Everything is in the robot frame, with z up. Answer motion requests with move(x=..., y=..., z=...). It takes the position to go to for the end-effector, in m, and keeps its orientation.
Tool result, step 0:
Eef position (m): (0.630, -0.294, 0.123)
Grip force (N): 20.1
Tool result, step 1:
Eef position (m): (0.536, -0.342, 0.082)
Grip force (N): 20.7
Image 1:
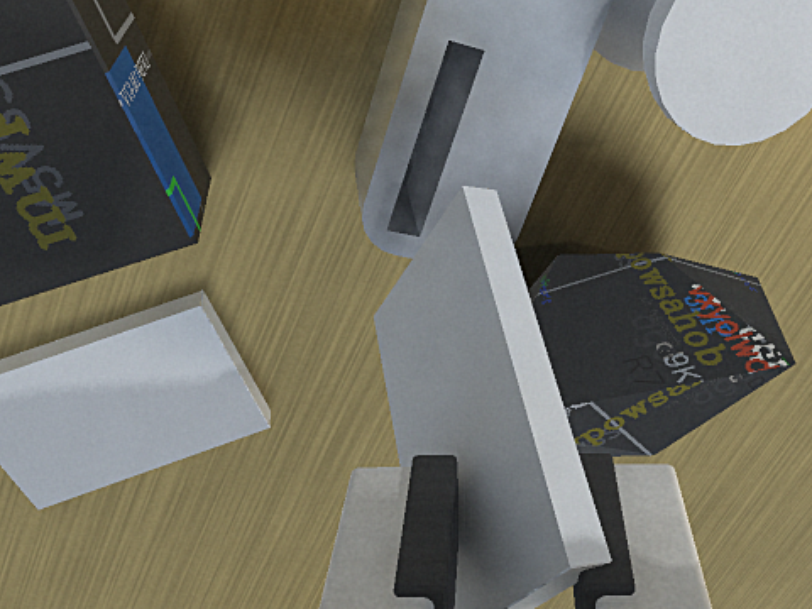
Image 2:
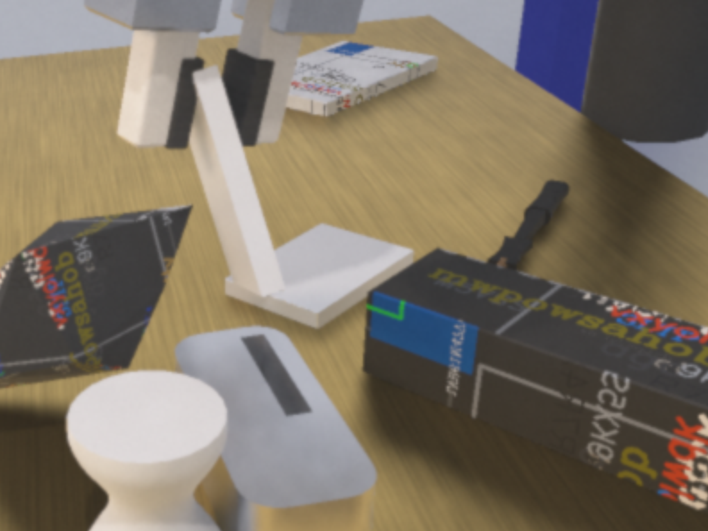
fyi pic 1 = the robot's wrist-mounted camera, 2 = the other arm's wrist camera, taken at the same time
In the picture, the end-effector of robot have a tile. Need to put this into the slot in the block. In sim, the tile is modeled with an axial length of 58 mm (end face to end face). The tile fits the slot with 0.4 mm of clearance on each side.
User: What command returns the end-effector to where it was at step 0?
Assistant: move(x=0.630, y=-0.294, z=0.123)
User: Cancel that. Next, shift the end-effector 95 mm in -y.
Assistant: move(x=0.536, y=-0.437, z=0.082)
